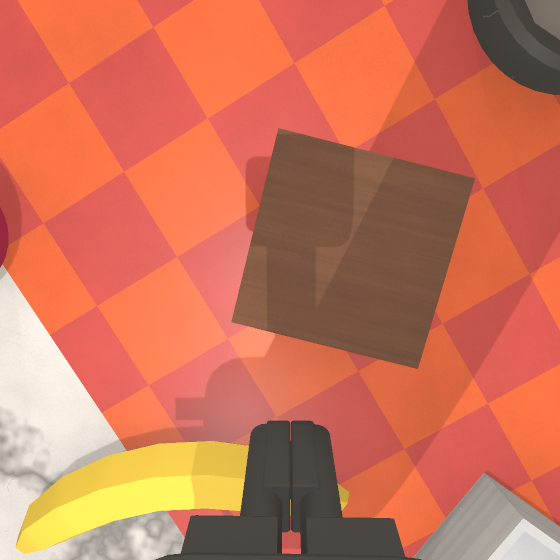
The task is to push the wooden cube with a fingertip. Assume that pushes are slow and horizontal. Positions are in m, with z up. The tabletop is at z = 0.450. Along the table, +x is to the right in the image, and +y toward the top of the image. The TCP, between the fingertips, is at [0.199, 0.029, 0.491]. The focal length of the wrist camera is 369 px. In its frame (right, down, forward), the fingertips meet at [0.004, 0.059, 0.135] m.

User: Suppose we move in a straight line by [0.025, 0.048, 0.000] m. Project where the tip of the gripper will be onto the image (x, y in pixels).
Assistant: [362, 311]

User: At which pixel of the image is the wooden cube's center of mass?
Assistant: [336, 250]

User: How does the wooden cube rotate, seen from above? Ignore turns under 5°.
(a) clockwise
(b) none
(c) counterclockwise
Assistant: c
